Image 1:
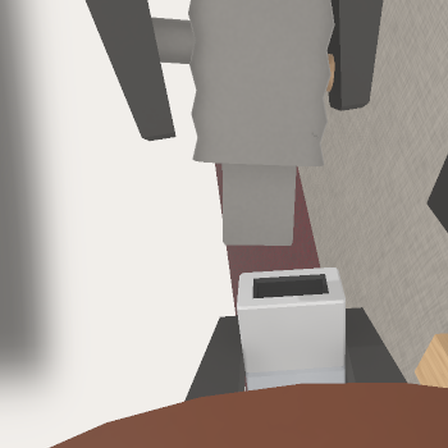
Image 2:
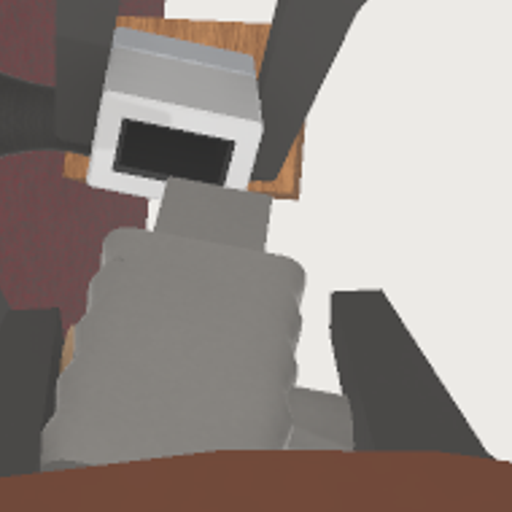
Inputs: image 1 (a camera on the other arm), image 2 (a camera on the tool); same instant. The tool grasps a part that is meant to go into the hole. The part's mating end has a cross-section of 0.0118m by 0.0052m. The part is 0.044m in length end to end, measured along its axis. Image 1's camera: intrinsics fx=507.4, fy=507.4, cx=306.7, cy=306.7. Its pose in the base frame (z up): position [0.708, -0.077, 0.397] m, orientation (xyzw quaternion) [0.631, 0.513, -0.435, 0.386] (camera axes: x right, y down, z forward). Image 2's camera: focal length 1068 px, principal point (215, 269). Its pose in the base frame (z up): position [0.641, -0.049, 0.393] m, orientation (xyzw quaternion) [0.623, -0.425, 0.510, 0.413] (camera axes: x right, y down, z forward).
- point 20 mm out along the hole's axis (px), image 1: (283, 181)
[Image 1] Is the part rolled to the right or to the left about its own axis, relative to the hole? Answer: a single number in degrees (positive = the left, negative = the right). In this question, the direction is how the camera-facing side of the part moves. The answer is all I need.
-5
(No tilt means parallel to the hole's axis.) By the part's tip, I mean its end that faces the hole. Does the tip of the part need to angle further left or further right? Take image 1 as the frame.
Further right
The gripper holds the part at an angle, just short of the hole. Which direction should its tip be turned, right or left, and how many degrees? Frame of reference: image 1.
Right, 6 degrees
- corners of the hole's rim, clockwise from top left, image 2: (127, 123), (229, 145), (218, 187), (118, 167)
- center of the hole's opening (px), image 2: (173, 156)
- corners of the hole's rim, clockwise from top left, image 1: (256, 280), (322, 275), (324, 291), (256, 296)
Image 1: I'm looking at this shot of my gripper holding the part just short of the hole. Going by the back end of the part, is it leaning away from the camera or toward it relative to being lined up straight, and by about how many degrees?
Away from the camera, 9°
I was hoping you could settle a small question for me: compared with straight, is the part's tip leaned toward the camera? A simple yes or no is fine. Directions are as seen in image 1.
Yes
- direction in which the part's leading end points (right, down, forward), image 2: [0.12, -0.63, 0.77]
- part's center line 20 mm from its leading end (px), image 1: (259, 119)
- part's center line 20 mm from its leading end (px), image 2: (192, 321)
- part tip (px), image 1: (257, 241)
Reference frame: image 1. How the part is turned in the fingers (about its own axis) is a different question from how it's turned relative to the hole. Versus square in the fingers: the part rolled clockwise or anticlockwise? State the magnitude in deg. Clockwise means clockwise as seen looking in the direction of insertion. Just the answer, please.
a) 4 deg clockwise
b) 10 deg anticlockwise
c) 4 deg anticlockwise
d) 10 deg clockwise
d
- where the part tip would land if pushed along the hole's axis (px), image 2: (216, 167)
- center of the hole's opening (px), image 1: (290, 285)
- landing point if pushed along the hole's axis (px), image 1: (261, 286)
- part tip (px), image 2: (217, 203)
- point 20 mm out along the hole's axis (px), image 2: (170, 239)
